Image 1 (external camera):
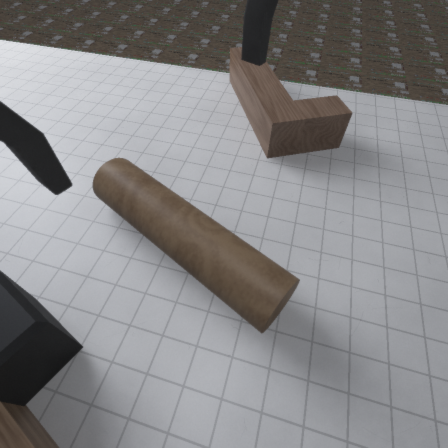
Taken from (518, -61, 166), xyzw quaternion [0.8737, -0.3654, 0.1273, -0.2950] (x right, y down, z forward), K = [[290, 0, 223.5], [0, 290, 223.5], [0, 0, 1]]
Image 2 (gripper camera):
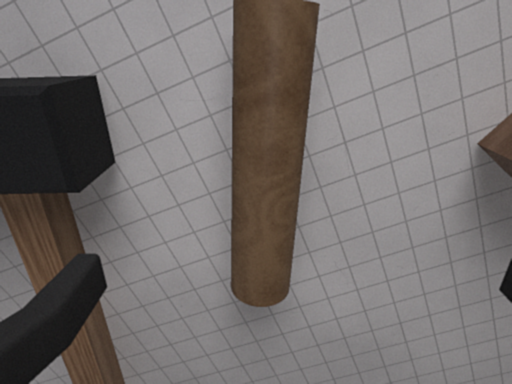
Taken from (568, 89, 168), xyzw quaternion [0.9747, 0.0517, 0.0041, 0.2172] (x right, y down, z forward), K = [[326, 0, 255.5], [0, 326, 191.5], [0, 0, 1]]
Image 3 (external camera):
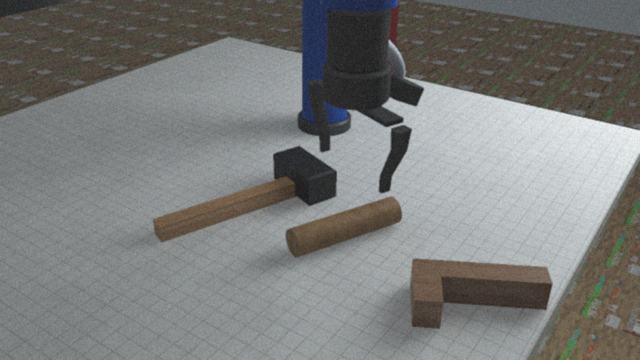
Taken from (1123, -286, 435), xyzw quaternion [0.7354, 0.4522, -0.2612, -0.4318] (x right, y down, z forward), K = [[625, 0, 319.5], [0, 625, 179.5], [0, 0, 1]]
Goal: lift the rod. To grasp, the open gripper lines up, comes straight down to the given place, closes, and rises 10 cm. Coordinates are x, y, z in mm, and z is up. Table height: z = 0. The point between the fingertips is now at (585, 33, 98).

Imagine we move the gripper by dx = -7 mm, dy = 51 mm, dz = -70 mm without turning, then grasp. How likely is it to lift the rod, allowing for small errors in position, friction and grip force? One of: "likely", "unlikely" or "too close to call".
unlikely

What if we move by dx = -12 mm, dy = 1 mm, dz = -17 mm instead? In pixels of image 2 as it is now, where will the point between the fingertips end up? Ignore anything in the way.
(258, 230)

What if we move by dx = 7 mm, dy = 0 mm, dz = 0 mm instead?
(326, 275)

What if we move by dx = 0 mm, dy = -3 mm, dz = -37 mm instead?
(289, 215)

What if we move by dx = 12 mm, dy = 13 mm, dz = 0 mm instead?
(357, 238)
